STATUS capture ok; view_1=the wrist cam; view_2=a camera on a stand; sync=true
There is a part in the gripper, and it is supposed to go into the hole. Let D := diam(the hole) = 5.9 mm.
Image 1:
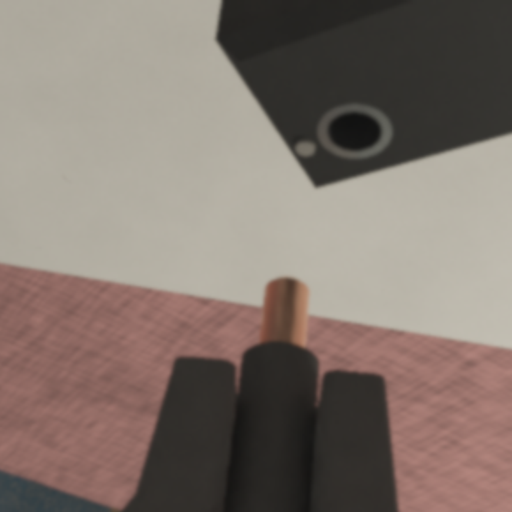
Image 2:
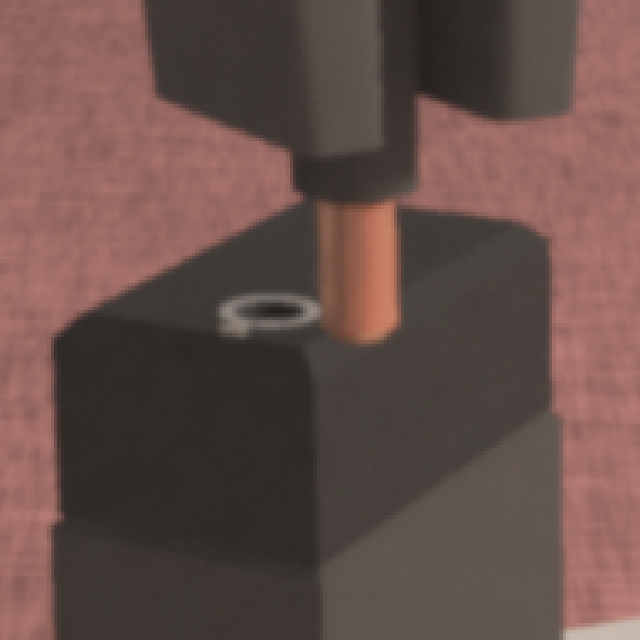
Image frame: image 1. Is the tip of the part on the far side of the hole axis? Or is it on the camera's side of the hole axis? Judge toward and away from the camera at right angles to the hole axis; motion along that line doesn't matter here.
Far side
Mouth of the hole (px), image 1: (354, 131)
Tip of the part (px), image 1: (287, 285)
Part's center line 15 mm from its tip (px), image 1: (277, 392)
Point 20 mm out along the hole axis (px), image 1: (345, 286)
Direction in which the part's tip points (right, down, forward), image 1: [0.09, -0.88, 0.48]
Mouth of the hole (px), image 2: (269, 311)
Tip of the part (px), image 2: (358, 333)
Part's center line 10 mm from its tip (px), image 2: (355, 199)
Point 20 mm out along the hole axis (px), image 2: (263, 64)
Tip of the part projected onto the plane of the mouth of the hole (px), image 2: (360, 399)
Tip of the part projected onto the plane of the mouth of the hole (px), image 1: (290, 252)
